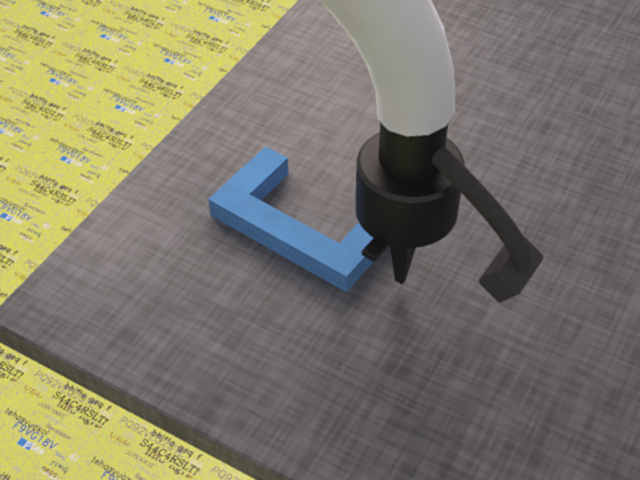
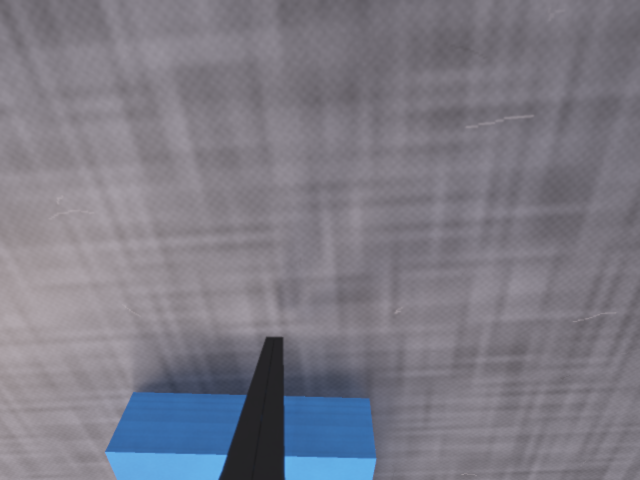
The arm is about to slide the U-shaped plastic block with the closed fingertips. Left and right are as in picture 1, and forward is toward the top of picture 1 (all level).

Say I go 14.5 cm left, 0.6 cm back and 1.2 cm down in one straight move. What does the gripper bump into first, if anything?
The U-shaped plastic block
